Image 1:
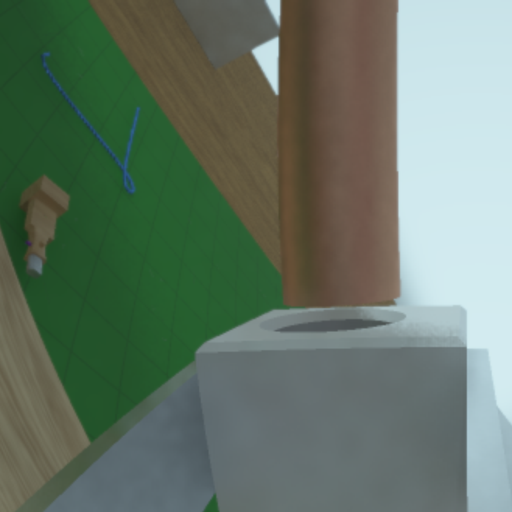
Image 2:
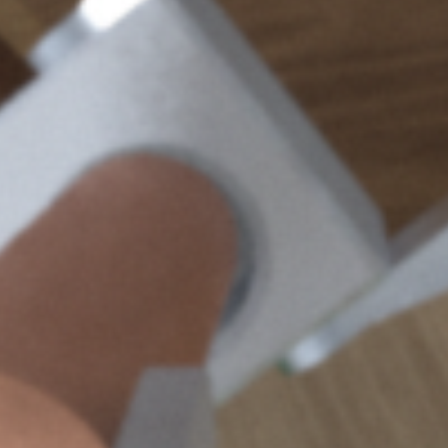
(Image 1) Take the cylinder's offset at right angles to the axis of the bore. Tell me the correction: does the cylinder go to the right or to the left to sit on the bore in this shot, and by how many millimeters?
To the left, 2 millimeters
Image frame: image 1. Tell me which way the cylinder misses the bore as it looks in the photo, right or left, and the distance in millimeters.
Right, 2 millimeters
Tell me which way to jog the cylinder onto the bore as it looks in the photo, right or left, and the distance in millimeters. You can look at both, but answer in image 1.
Left, 2 millimeters
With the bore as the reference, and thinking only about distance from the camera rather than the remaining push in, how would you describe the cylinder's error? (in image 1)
Closer to the camera than the target
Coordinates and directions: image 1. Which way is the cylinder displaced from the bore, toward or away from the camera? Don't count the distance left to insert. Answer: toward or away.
toward
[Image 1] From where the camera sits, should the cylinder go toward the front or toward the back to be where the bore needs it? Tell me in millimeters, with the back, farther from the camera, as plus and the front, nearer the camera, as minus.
+1 mm
